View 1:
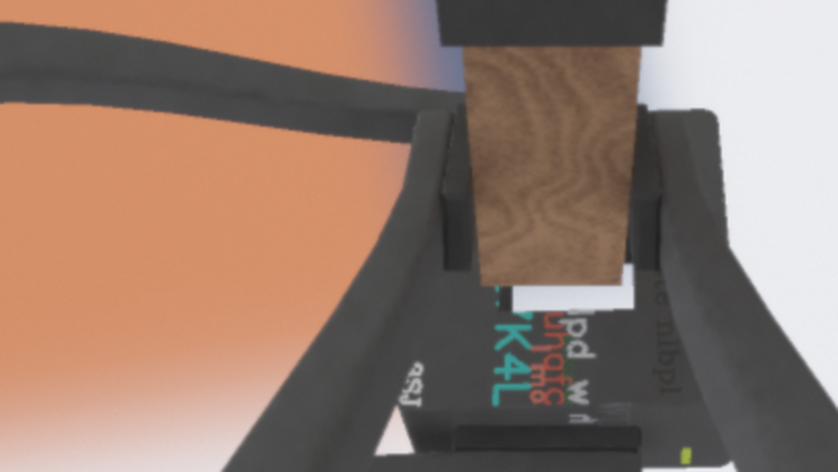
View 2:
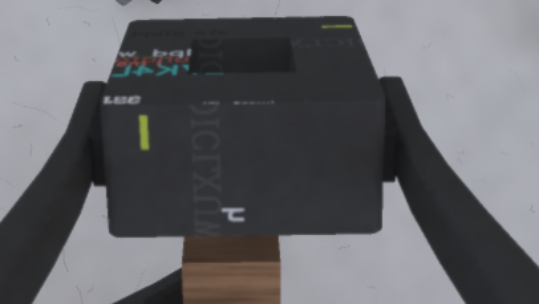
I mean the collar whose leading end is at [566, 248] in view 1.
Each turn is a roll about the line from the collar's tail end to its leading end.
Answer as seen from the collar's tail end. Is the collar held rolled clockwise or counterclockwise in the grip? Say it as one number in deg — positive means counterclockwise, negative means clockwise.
0

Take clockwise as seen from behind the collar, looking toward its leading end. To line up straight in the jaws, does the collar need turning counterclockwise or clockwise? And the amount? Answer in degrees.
0°
